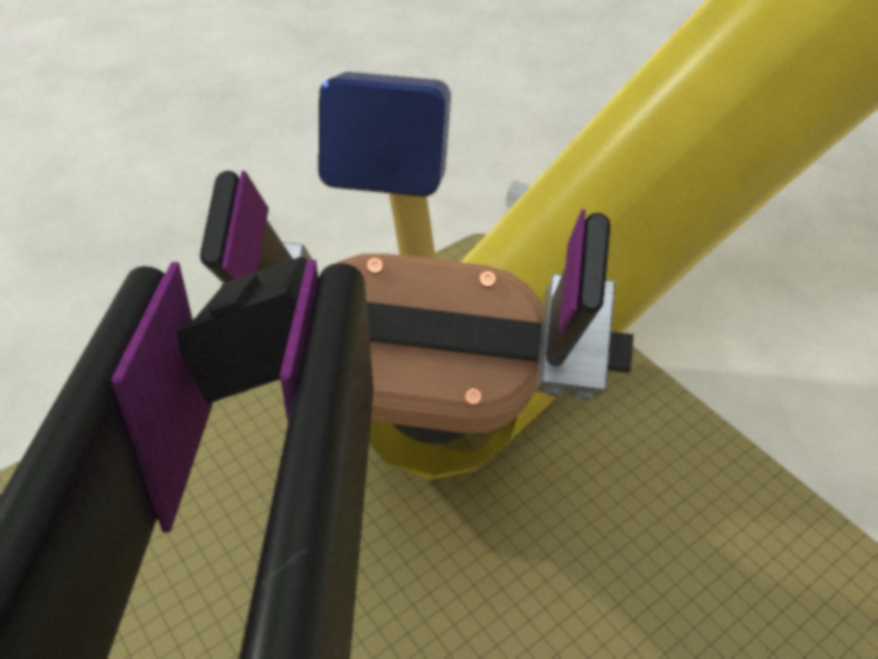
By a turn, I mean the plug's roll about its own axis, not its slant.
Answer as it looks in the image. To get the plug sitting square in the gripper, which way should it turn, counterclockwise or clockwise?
Clockwise

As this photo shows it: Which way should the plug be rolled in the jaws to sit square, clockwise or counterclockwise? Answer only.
Clockwise
